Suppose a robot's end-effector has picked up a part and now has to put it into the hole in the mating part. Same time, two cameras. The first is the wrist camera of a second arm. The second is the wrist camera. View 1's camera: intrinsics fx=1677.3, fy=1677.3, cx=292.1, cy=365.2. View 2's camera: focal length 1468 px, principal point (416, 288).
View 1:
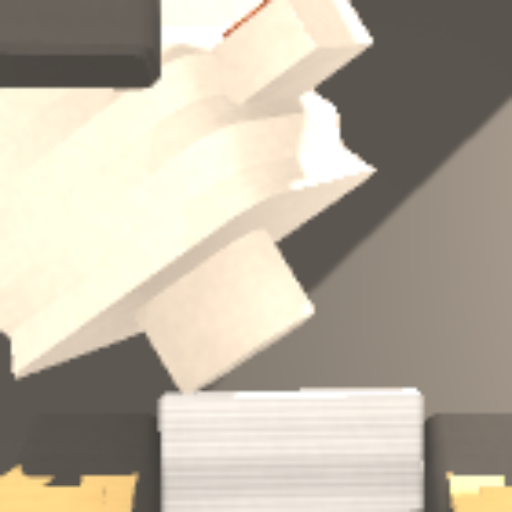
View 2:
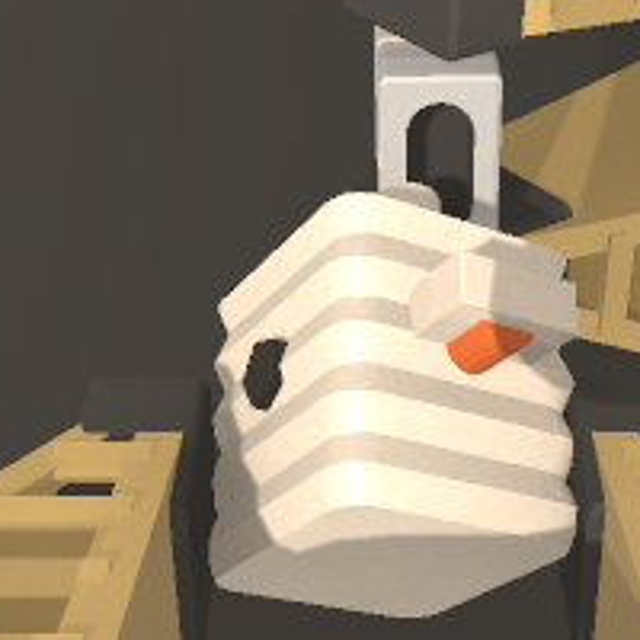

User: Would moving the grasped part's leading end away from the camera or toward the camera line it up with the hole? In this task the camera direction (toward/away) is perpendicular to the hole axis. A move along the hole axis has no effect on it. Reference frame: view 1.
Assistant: Toward

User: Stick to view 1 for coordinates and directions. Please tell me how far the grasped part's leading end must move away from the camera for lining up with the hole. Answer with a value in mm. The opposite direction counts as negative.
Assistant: -4

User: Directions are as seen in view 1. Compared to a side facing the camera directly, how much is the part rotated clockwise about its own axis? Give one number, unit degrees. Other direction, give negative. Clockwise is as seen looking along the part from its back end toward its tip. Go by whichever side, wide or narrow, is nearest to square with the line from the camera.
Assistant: 29

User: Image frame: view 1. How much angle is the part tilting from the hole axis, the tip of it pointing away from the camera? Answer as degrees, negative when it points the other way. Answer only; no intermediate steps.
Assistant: -1

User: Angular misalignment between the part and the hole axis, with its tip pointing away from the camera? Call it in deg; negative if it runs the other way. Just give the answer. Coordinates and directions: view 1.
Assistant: -1

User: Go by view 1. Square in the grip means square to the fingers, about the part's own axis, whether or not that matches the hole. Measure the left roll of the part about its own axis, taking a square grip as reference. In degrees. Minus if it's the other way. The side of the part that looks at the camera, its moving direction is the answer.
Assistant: 31

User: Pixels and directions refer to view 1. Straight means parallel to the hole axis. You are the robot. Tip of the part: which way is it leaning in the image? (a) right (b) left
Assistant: a

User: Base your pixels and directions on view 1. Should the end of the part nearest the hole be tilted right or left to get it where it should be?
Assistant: left

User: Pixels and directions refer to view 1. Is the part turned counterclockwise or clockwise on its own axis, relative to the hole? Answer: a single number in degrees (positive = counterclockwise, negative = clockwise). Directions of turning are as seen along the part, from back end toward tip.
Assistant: -31

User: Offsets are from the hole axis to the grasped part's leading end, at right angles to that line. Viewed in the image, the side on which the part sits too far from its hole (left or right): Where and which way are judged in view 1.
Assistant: Left

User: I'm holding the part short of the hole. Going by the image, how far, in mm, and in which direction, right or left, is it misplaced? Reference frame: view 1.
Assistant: 3 mm, left
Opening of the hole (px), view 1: (289, 392)
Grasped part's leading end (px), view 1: (249, 355)
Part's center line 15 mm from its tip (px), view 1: (134, 166)
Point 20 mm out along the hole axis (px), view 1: (283, 85)
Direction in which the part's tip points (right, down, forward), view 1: [0.52, 0.85, -0.05]
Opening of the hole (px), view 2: (439, 171)
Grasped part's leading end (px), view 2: (387, 215)
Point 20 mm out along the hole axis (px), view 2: (456, 302)
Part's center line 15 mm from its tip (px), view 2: (387, 386)
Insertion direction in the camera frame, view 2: [-0.04, -0.52, 0.85]
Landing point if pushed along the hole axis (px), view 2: (386, 199)
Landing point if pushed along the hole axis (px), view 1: (249, 394)

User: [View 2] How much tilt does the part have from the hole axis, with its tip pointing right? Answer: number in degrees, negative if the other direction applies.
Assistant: 4

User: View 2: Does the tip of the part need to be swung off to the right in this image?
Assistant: No.
